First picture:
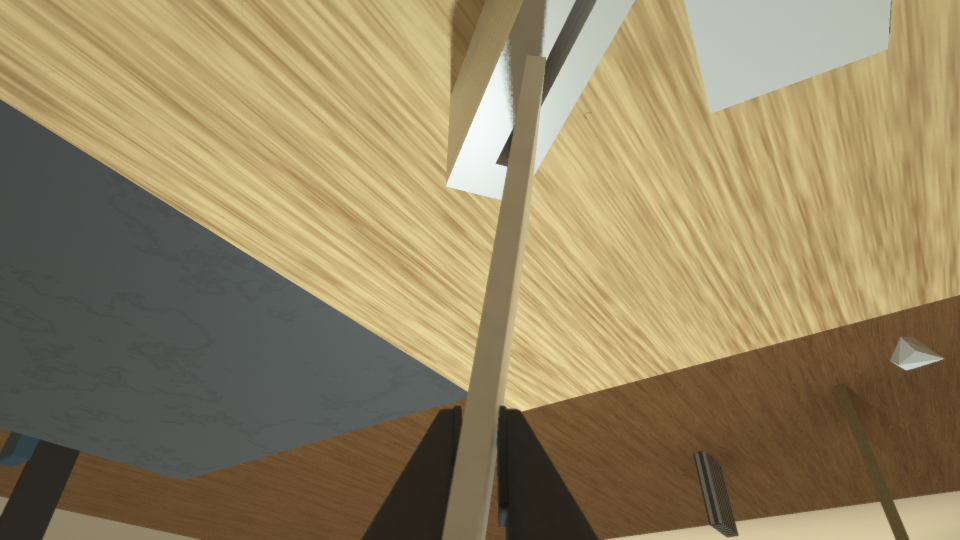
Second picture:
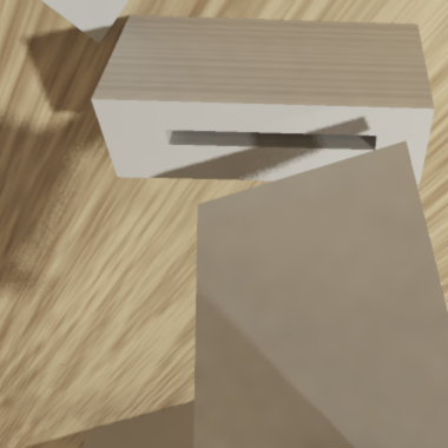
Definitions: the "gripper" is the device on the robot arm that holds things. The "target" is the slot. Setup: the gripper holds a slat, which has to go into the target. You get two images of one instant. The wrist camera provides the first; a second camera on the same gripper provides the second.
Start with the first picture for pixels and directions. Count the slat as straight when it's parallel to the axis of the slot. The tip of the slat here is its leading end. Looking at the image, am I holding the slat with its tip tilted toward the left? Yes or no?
No

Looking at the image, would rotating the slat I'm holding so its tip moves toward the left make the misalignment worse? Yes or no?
No

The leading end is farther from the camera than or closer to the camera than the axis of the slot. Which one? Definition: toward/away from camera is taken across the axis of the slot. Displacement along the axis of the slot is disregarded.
Farther

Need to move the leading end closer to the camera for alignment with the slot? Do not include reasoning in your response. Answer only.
Yes

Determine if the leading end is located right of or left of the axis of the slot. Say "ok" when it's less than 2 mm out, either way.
Left

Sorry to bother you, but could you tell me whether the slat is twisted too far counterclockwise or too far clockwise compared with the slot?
Counterclockwise

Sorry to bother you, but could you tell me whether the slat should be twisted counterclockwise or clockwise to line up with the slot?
Clockwise

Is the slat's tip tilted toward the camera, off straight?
Yes.

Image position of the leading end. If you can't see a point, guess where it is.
(528, 148)

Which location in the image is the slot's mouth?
(540, 90)

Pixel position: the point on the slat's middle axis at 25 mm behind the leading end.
(516, 226)

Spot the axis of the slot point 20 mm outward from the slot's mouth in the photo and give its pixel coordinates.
(546, 142)

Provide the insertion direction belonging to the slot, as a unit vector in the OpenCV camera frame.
[0.00, -0.80, 0.61]

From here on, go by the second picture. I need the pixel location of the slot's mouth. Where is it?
(271, 140)

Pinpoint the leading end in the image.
(300, 178)

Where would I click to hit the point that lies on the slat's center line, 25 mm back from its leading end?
(309, 260)

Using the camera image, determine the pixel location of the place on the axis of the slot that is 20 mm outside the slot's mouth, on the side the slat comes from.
(266, 190)

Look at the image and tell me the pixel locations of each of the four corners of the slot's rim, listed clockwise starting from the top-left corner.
(164, 129), (376, 135), (375, 150), (168, 144)

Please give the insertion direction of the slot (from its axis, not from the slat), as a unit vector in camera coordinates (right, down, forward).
[0.00, -0.80, 0.61]

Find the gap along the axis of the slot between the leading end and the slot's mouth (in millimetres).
14.2

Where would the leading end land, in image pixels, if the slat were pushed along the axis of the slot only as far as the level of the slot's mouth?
(302, 143)

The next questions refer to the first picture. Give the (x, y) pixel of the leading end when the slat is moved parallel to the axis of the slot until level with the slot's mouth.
(525, 113)

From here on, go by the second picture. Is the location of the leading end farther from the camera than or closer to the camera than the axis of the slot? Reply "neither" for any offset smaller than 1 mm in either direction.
neither

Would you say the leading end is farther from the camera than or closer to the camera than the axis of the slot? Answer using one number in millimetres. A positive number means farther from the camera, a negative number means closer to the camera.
0.1
